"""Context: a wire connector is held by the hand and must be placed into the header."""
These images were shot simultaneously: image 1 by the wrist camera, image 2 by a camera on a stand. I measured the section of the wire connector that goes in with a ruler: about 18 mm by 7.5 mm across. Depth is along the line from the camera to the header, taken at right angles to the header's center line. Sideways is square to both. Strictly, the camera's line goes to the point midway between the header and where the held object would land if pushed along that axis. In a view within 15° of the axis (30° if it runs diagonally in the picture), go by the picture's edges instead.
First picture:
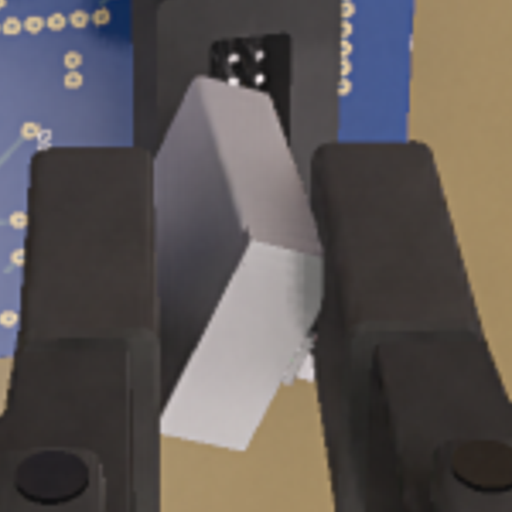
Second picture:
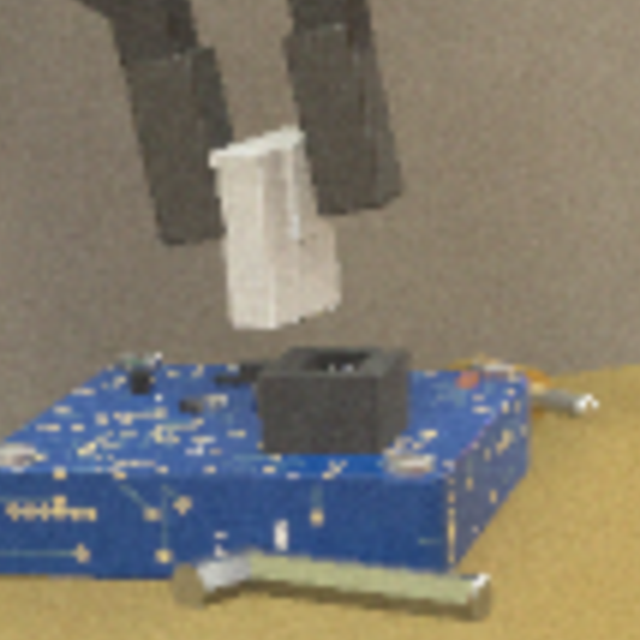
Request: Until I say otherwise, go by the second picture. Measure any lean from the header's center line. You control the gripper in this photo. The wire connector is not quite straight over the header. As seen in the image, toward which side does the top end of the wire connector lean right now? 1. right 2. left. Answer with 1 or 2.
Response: 2
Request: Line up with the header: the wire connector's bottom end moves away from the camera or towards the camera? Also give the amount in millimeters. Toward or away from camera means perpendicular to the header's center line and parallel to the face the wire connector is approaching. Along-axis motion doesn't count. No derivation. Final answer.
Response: 2 mm towards
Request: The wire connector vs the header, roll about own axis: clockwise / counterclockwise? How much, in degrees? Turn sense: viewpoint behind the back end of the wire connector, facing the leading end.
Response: 22° clockwise
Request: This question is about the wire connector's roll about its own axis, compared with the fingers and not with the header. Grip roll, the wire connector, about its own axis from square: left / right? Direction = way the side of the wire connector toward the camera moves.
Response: left
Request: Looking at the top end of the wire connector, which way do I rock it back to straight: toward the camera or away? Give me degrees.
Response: Away from the camera, 3°
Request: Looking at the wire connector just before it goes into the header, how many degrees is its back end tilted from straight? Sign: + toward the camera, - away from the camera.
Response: +3°
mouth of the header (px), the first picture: [249, 124]
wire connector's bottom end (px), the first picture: [193, 165]
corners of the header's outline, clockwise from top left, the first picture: [209, 41], [292, 31], [287, 202], [208, 213]
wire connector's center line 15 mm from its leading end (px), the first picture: [224, 269]
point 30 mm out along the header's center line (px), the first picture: [347, 309]
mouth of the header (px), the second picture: [334, 362]
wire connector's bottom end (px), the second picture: [286, 316]
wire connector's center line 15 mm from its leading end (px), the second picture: [276, 212]
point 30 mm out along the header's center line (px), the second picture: [332, 152]
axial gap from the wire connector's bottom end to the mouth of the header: 6 mm
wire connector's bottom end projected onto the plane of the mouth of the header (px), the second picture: [287, 360]
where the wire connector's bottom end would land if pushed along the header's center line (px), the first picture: [177, 129]
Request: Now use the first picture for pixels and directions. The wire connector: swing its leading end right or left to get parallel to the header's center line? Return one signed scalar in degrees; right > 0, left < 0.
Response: -5
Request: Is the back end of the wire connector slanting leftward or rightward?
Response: It slants leftward.
